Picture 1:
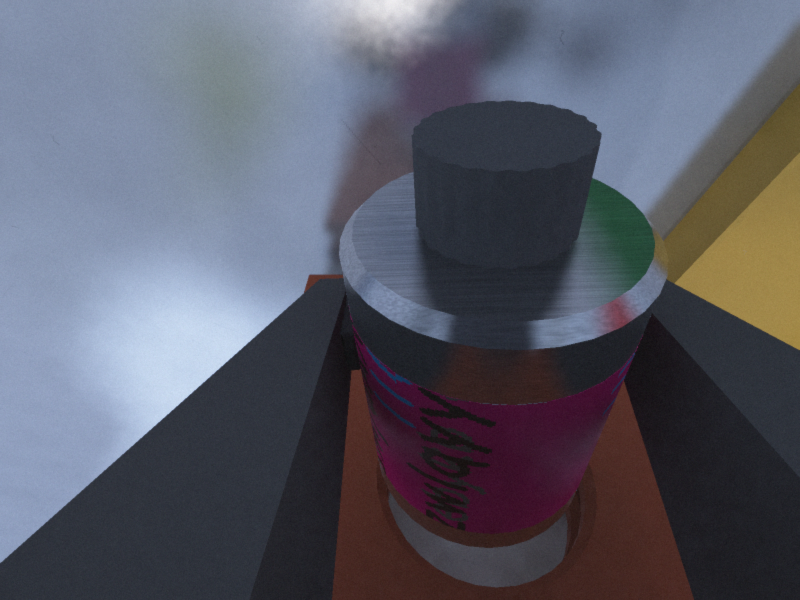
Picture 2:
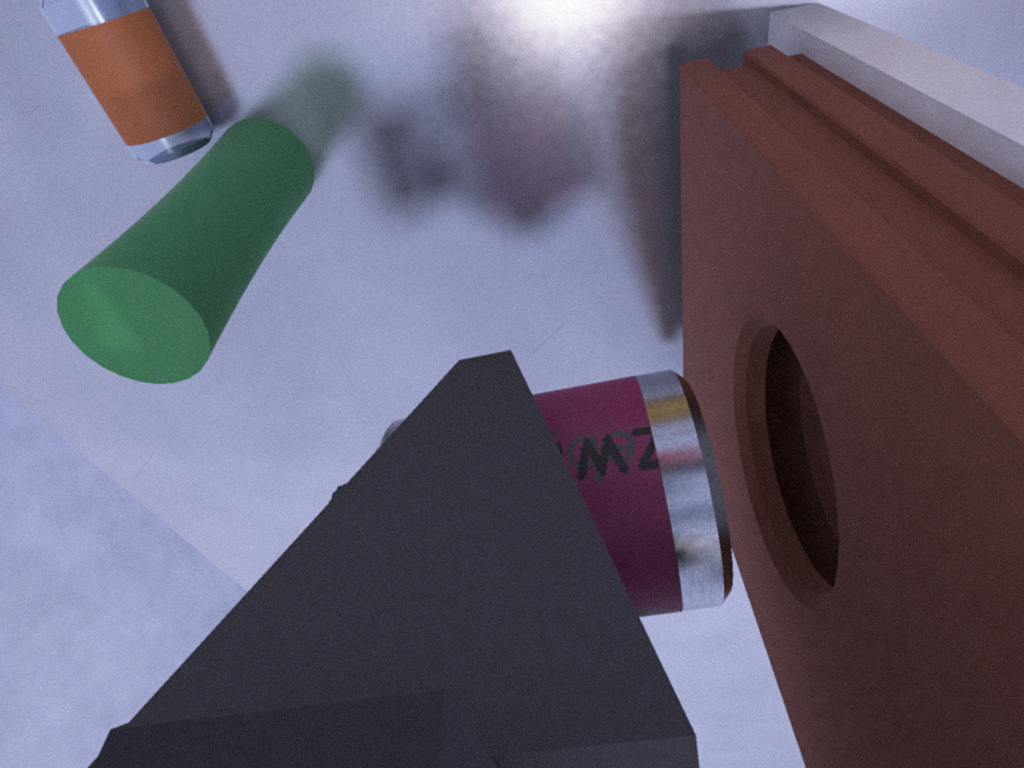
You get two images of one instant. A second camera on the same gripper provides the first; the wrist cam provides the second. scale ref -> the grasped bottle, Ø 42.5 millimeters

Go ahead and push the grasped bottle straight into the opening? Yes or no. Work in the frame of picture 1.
No. Swing the grasped bottle's tail end 3° to the right, pivoting on its leading end. Shift the grasped bottle 0.28 cm to the right and 0.17 cm away from the viewer. Then push it straight in.
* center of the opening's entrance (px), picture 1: (483, 469)
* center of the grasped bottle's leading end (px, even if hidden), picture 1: (475, 444)
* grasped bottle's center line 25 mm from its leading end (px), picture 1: (482, 370)
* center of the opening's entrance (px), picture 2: (774, 457)
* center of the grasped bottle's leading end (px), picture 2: (703, 481)
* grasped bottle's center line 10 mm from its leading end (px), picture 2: (647, 490)
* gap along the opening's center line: 1.27 cm
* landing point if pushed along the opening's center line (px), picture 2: (774, 472)
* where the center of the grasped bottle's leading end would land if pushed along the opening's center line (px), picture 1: (470, 473)

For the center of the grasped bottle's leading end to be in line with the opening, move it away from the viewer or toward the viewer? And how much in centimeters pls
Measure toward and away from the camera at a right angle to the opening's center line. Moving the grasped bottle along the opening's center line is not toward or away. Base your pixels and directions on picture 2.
toward, 0.19 cm

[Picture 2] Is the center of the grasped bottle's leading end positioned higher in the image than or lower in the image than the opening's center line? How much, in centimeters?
lower, 0.26 cm

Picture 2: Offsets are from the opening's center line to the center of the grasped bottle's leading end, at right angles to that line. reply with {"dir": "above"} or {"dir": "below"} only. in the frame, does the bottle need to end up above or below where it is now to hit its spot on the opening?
{"dir": "above"}

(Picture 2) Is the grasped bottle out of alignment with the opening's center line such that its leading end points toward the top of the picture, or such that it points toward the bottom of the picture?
up
